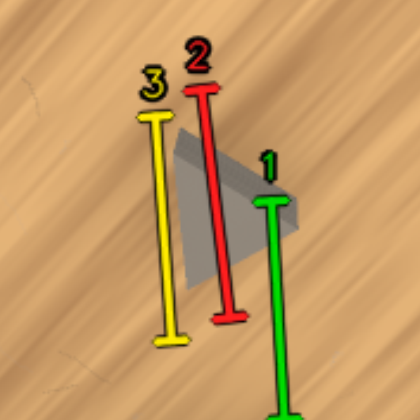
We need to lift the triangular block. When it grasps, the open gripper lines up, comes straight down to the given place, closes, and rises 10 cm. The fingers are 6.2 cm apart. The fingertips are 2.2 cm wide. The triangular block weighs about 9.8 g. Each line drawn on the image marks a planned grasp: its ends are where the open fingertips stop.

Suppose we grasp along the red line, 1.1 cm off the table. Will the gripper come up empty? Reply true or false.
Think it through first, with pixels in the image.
Open fingertips: (201, 89) and (229, 317)
Way in: clear.
The fingers overlap it by 1.0 cm from their tips.
Width at the pads: 3.5 cm
Once gripped, the pads press on it head-on.
Weight: about 9.8 g
Center of mass: (221, 209), 0.3 cm horizontally from the middle of where it's gripped
The pads can hold that.
Answer: false
